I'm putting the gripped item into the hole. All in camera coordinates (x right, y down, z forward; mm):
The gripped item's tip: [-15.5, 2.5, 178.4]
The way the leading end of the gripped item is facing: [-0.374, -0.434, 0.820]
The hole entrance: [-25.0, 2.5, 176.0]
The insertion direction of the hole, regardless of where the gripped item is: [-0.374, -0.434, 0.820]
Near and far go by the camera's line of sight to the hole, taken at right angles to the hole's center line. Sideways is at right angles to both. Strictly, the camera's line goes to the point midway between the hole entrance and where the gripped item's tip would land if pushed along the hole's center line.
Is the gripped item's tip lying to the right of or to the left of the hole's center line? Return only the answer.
Right

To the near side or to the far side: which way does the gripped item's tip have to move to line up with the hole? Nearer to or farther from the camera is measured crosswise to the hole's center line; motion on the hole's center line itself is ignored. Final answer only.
Near side

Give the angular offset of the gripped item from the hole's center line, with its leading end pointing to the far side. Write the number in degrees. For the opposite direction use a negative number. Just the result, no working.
0
